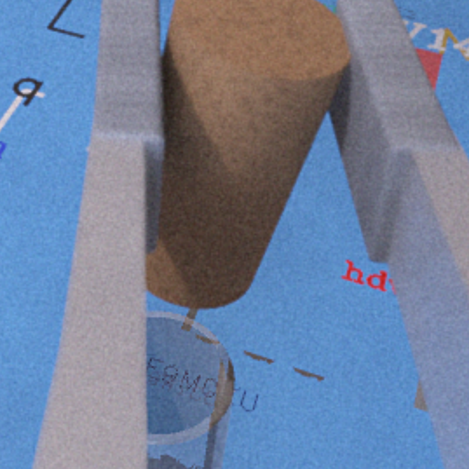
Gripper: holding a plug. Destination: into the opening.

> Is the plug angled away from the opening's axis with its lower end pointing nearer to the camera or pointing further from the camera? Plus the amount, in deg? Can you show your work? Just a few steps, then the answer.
Lower end at (186, 254)
30 mm back along its center line: (240, 92)
If it were straight, that would be at (201, 98)
The difference has a component of 12.6 px further from the camera
At about 5.11 px/mm, that's 12.6 / 5.11 = 2.5 mm
Its rear end leans asin(2.5 / 30) = 5° that way, so its lower end points nearer to the camera
Answer: 5° nearer
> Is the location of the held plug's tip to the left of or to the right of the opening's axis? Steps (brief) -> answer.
Lower end at (186, 254), opening at (158, 372)
Gap along the axis ≈ 29.1 mm
Pushed straight in, it lands at (175, 372)
Its miss has a component of 17.1 px to the right
Scale that way ≈ 6.2 px/mm
Offset = 17.1 / 6.2 = 2.8 mm
Answer: Right
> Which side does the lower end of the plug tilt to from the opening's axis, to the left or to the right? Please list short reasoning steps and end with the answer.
Lower end at (186, 254)
30 mm back along its center line: (240, 92)
If it were straight, that would be at (201, 98)
The difference has a component of 38.5 px to the right
At about 7.84 px/mm, that's 38.5 / 7.84 = 4.9 mm
Its rear end leans asin(4.9 / 30) = 9° that way, so its lower end points to the left
Answer: Left
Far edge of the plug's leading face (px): (189, 206)
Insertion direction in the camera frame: [-0.02, 0.79, 0.61]
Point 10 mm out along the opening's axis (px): (161, 334)
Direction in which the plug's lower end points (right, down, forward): [-0.19, 0.82, 0.55]
